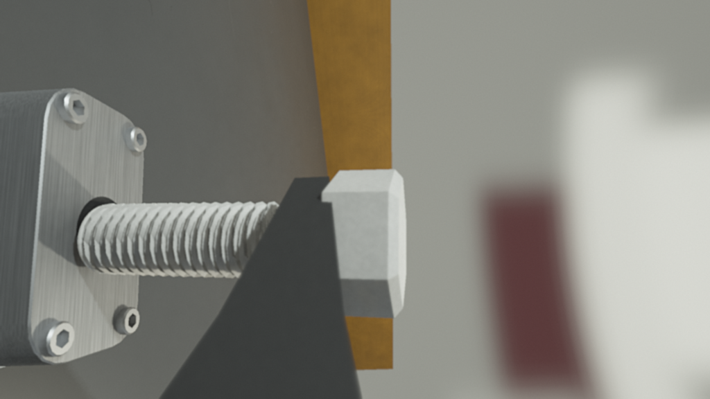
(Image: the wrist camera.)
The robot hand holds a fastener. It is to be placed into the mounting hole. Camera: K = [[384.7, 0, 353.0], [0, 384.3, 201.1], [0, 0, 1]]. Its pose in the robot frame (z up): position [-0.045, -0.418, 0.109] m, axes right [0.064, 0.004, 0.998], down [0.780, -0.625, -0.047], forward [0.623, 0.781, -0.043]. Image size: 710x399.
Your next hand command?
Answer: Swing the fastener's tail end 3° toward the top of the picture and 8° away from the viewer, pivoting on its tip. Shift the fastener 1.6 mm toward the top of the picture and 3.0 mm away from the viewer. Then push it straight in.

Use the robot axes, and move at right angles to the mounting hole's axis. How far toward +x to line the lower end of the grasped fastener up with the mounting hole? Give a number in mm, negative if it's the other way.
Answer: +0.8

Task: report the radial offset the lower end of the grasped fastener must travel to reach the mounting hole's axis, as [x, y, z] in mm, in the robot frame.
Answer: [0.8, 3.3, 0.0]

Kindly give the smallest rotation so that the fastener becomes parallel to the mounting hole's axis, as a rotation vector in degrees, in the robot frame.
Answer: [-8, 4, 0]
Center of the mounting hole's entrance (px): (103, 231)
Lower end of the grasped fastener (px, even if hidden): (106, 238)
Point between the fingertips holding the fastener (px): (318, 223)
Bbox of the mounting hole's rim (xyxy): [76, 196, 126, 267]
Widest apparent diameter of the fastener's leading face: 65 px
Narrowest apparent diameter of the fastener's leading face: 52 px
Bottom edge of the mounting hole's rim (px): (103, 267)
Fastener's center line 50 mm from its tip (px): (321, 240)
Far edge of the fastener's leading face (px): (130, 237)
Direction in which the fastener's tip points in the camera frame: [-0.98, 0.01, 0.19]
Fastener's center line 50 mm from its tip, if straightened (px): (327, 229)
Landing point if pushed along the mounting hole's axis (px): (94, 239)
